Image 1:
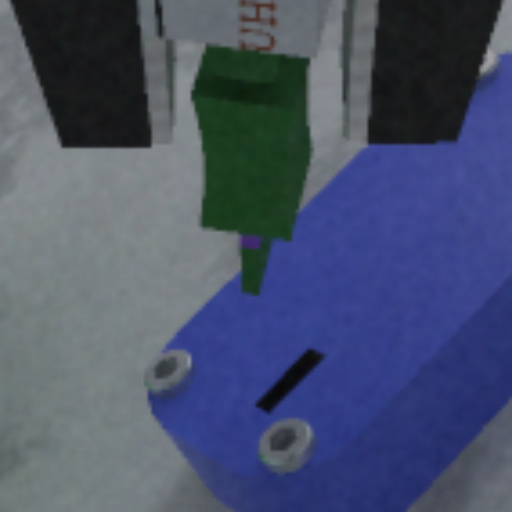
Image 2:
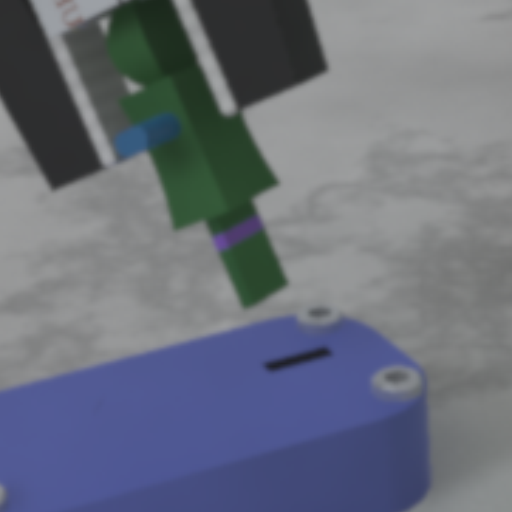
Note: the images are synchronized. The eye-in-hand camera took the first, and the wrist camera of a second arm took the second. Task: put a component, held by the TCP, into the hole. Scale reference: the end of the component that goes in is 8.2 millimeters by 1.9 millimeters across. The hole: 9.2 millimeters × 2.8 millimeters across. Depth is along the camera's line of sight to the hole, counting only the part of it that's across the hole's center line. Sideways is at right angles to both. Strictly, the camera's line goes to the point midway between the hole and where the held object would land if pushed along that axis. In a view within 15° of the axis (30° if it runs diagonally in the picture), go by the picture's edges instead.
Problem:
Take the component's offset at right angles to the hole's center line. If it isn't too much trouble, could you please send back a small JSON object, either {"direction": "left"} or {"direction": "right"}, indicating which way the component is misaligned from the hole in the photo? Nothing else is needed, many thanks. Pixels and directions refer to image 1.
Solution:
{"direction": "right"}
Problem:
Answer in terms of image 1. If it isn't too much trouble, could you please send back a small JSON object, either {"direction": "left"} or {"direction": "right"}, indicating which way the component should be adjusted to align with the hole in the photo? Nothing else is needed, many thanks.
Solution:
{"direction": "left"}
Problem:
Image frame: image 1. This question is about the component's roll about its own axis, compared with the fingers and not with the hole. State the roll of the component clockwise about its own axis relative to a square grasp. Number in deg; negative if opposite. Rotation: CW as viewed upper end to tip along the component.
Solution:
11.9
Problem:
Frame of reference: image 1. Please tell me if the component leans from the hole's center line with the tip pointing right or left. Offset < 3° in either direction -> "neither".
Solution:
left
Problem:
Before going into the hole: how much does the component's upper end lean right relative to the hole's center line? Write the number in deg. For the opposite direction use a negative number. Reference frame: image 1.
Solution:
17.9
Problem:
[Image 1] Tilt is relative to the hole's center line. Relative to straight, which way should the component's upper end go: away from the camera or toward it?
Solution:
Its upper end should go away from the camera.
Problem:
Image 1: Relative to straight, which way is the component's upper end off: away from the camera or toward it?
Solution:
Its upper end is off toward the camera.
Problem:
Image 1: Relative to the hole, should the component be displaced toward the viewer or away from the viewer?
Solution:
Toward the viewer
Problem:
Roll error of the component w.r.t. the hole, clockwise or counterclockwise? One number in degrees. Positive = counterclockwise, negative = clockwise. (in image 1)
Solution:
34.8
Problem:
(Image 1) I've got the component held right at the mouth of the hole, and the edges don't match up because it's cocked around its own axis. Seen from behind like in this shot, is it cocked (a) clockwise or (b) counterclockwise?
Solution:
b
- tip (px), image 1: (258, 265)
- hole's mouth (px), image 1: (289, 380)
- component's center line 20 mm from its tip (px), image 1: (256, 132)
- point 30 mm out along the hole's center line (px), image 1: (165, 179)
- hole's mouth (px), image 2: (298, 359)
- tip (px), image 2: (266, 297)
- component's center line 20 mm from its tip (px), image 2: (202, 149)
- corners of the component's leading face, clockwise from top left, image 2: (244, 309), (277, 289), (288, 285), (255, 305)
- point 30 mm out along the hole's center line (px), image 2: (280, 142)
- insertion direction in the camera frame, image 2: [0.12, 0.91, 0.41]
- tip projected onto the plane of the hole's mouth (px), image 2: (273, 380)
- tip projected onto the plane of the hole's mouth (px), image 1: (301, 337)
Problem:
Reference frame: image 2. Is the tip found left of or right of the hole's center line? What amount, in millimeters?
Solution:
3.3 mm left
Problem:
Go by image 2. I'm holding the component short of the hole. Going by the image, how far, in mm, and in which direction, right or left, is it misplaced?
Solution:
3.3 mm, left
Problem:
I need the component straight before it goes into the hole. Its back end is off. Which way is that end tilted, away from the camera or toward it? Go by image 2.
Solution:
Away from the camera.
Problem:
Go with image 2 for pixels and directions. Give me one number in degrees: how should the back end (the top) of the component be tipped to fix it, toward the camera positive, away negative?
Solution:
+18.1°
